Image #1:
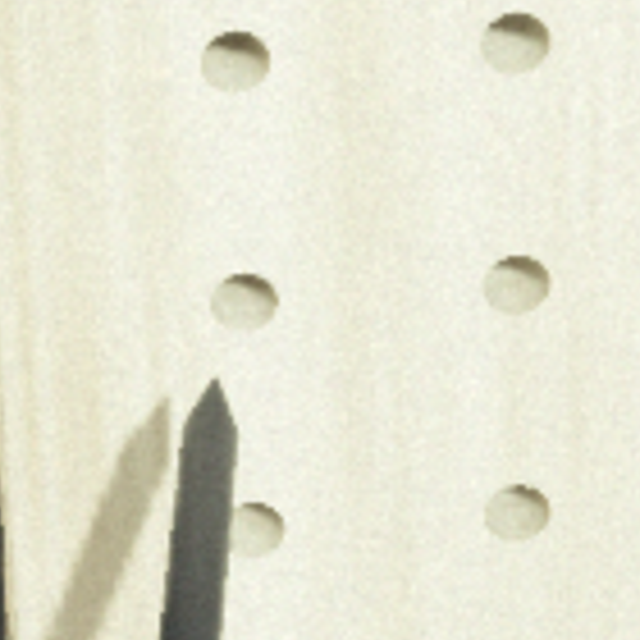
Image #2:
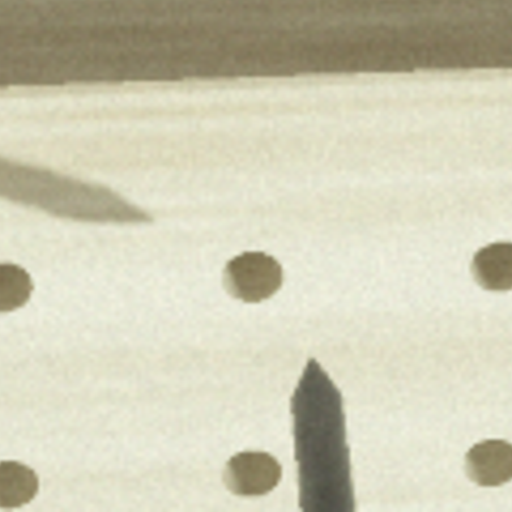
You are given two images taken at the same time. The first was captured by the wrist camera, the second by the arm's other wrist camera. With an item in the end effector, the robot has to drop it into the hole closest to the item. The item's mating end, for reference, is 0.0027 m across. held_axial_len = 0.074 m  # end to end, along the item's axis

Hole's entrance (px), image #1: (243, 302)
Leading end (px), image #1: (215, 379)
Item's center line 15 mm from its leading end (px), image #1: (194, 595)
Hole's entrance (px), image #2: (252, 277)
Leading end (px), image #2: (312, 360)
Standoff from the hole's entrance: 10 mm
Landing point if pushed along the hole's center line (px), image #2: (297, 238)
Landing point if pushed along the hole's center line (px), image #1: (193, 264)
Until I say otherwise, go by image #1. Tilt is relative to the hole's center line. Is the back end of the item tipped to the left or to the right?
left
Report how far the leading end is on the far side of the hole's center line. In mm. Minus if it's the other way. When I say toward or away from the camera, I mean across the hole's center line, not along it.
-3
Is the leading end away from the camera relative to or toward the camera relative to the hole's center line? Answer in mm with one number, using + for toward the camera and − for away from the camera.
3
